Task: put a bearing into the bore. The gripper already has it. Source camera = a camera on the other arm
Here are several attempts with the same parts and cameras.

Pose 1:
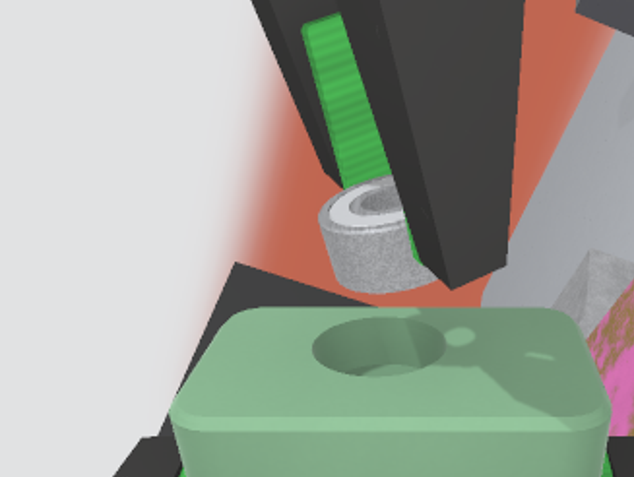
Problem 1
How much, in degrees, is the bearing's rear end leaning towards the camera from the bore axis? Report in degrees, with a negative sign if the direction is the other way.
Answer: 6
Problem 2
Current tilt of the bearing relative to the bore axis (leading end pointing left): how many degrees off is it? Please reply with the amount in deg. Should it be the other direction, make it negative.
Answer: -11

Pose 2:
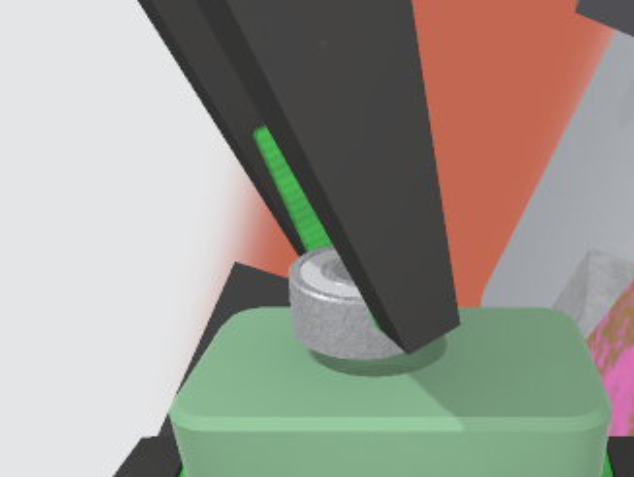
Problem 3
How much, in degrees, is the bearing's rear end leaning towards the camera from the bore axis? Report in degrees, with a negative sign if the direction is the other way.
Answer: 4
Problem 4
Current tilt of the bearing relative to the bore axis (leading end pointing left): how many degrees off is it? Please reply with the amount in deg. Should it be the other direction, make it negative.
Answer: 4

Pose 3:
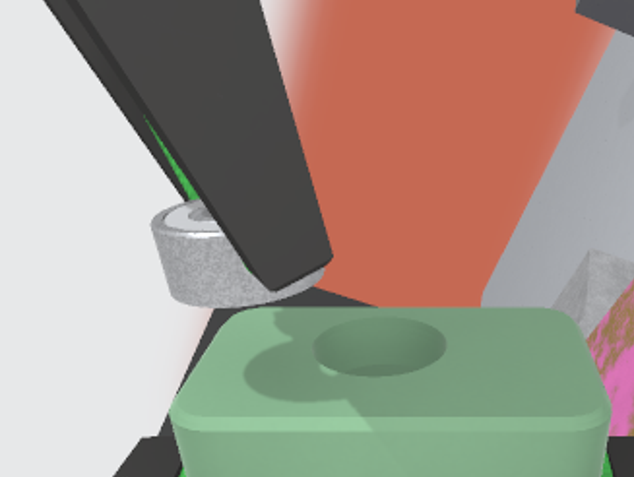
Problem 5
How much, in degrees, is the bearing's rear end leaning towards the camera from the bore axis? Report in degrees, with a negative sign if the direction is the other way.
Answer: -1
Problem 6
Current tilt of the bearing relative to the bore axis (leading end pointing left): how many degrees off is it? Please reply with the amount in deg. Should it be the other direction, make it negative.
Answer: -3

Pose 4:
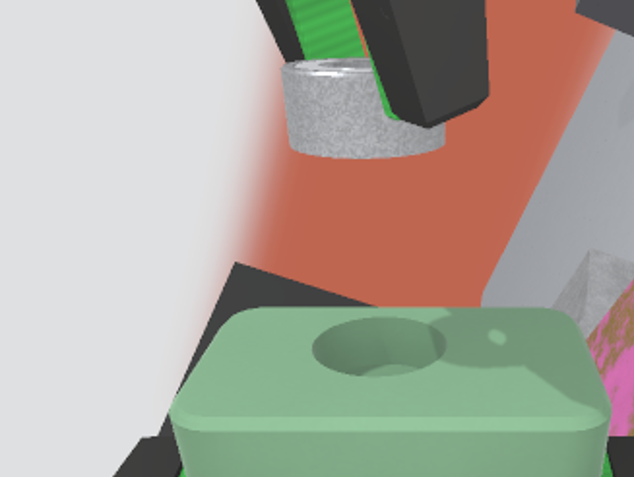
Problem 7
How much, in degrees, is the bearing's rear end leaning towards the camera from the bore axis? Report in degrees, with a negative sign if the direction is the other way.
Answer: 0
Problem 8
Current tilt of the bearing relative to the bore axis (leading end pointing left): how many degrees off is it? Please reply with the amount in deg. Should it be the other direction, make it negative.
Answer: 0

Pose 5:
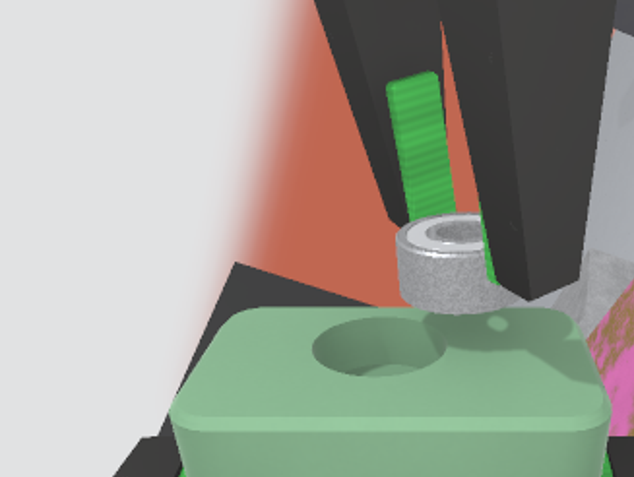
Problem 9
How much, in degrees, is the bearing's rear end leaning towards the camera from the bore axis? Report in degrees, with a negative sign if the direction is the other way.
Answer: 1
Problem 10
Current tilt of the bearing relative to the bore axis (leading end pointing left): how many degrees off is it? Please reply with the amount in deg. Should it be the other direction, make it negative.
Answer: -3

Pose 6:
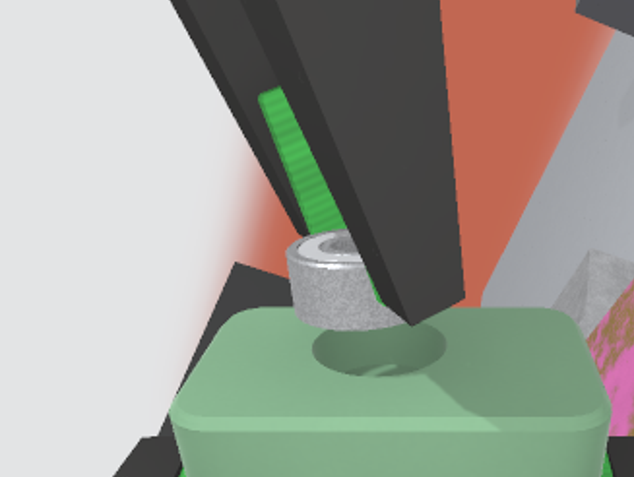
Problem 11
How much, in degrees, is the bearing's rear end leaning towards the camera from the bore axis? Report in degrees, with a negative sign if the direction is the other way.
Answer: -3
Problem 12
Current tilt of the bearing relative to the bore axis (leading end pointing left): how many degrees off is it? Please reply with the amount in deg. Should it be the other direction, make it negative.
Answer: -1

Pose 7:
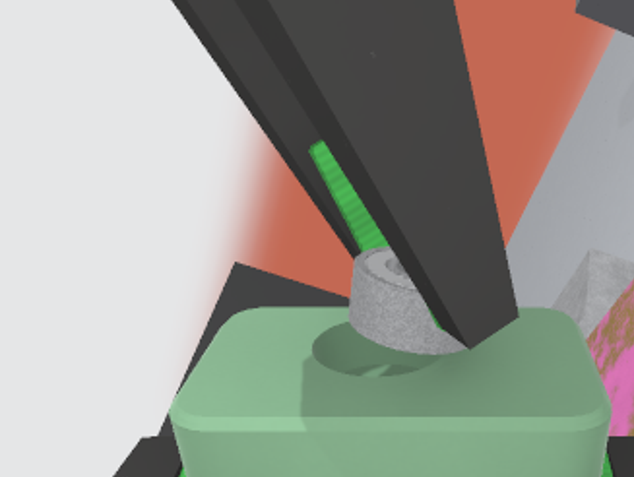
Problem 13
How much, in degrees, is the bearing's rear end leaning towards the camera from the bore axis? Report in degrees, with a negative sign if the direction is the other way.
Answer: 0
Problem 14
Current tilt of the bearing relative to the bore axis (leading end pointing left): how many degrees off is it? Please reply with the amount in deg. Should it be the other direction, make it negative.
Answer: 10

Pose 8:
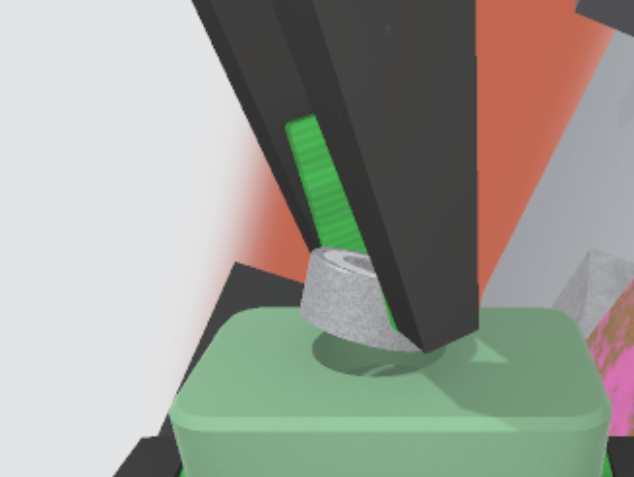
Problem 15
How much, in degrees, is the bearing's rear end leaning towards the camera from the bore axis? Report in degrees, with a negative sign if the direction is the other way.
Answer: -9
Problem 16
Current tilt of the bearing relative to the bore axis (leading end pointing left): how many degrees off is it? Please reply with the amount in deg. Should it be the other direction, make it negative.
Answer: 17
